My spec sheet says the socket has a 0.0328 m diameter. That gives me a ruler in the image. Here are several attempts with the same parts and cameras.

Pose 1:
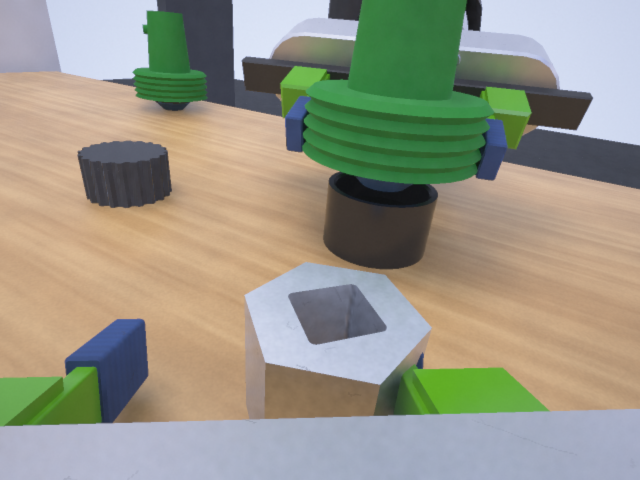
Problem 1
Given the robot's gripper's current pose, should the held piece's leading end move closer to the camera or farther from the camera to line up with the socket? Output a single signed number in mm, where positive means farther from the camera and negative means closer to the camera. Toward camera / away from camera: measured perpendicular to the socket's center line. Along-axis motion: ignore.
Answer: 0.0
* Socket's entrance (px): (382, 185)

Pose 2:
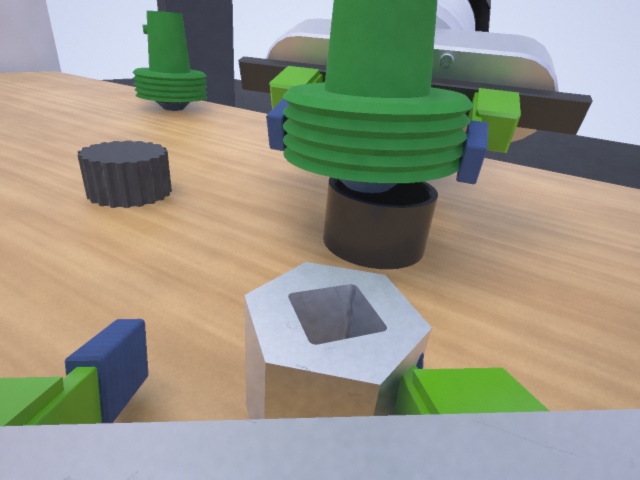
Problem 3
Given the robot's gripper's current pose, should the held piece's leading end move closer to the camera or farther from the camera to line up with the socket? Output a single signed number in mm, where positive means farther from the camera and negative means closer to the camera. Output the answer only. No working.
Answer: +2.8
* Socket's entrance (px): (382, 185)

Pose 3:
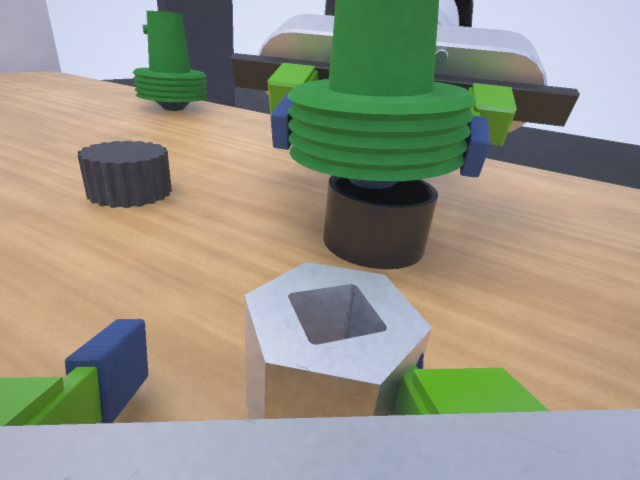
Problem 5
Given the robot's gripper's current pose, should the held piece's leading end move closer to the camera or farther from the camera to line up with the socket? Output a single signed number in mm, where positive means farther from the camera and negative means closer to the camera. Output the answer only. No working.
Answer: -0.4
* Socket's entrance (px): (382, 185)

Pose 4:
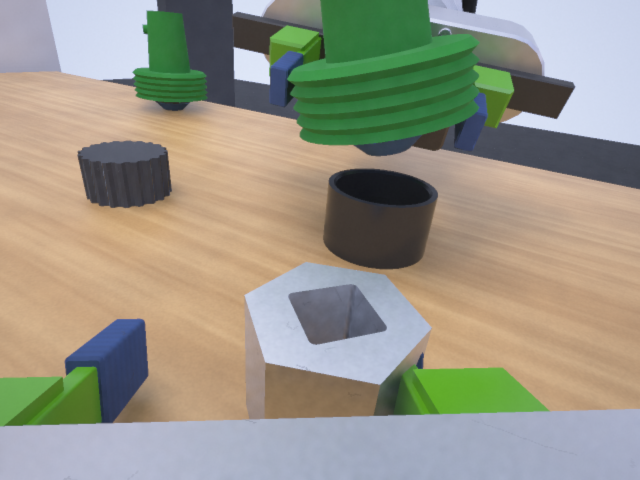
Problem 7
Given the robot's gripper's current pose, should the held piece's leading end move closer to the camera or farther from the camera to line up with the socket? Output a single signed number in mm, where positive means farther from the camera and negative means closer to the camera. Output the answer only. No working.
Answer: -3.7
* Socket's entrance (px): (382, 185)

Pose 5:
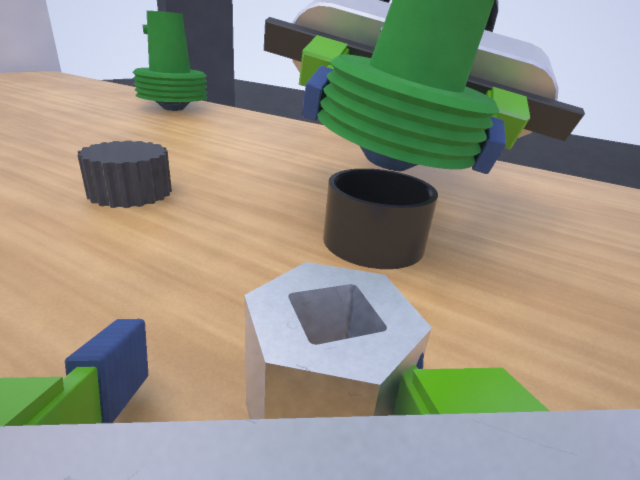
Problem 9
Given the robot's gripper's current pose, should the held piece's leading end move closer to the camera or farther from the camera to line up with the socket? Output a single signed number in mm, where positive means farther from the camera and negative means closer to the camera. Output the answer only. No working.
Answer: -12.4
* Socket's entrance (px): (382, 185)

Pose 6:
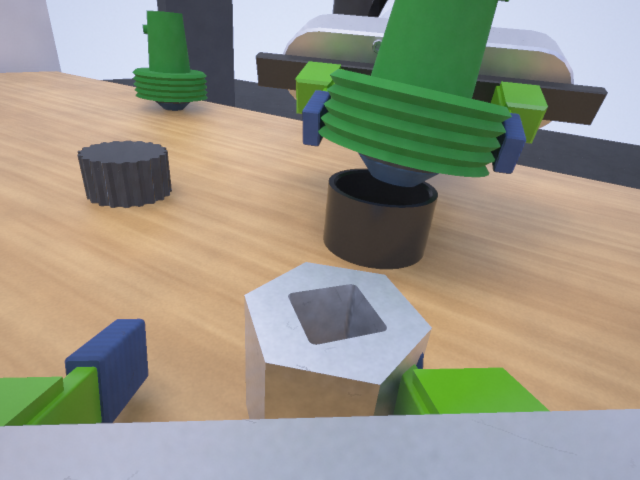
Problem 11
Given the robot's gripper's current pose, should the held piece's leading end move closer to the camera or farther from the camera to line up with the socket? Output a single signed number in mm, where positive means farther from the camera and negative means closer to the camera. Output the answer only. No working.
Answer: -1.3
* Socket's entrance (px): (382, 185)

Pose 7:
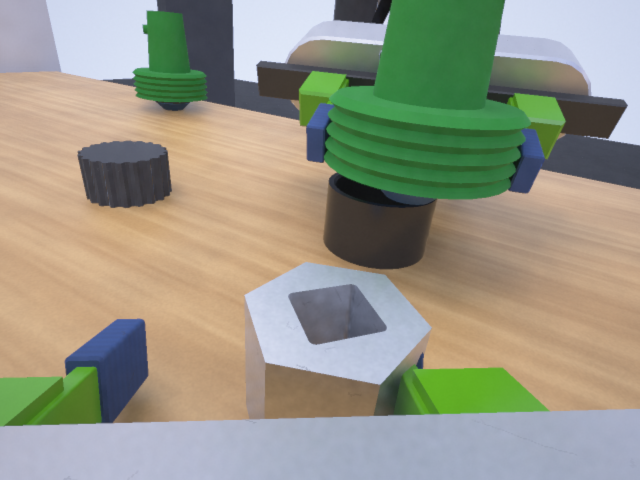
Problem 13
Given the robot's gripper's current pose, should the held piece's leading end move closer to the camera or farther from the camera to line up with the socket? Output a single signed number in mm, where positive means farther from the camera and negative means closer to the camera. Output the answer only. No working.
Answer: +6.1
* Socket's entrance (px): (382, 185)

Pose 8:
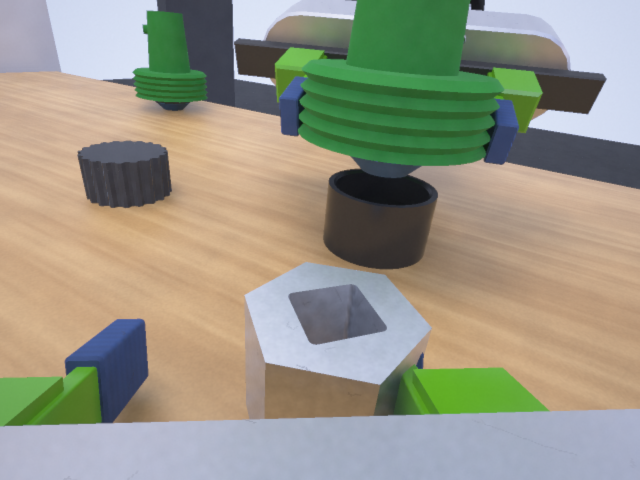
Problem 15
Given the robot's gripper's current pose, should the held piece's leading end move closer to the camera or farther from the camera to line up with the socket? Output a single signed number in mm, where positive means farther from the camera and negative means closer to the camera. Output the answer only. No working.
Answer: +5.9
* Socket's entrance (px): (382, 185)
